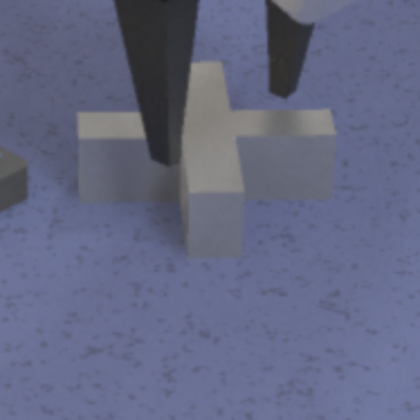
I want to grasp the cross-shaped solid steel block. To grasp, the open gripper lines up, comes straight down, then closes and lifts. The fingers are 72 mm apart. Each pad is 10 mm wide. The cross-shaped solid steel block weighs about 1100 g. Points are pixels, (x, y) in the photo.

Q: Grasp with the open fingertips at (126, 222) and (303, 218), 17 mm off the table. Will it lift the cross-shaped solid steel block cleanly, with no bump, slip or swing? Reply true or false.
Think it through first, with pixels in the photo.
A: Way in: clear.
The fingers overlap it by 14 mm from their tips.
Width at the pads: 22 mm
Once gripped, the pads press on it head-on.
Weight: about 1100 g
Center of mass: (205, 156), 54 mm horizontally from the middle of where it's gripped
That's more twist than the pads can resist.
Answer: false
